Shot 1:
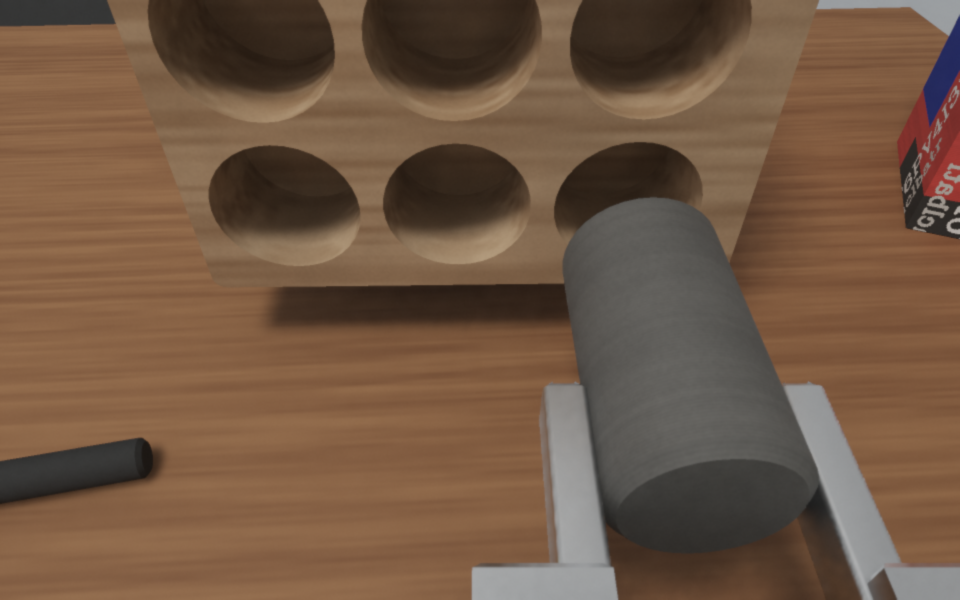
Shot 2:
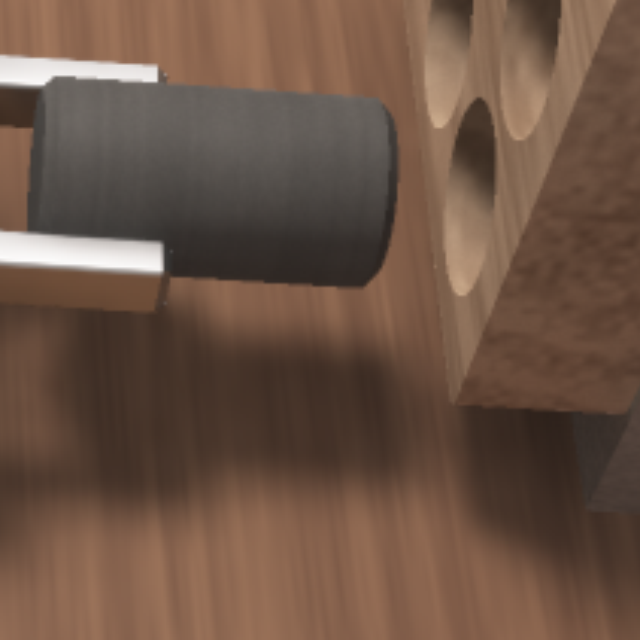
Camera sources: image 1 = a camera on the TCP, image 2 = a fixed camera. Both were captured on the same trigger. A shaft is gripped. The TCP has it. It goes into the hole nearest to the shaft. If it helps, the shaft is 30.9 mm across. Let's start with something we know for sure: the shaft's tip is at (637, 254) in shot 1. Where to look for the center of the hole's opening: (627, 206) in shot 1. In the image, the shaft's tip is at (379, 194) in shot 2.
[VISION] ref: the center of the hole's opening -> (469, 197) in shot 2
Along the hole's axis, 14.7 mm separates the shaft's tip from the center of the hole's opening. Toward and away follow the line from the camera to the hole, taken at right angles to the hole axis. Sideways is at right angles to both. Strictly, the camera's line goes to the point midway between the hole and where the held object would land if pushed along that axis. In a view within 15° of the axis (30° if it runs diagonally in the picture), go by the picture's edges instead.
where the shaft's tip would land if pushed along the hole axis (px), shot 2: (467, 200)
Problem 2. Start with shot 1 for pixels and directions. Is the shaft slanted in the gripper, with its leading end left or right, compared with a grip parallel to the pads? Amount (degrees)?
left, 1 degree
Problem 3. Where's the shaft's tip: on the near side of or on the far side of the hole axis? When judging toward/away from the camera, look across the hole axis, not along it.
far side
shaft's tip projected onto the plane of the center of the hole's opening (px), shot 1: (624, 210)
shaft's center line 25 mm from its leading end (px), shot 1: (663, 346)
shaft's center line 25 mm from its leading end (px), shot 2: (227, 184)
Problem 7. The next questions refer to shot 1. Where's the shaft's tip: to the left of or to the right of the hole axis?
left
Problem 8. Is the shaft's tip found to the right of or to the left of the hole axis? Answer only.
left
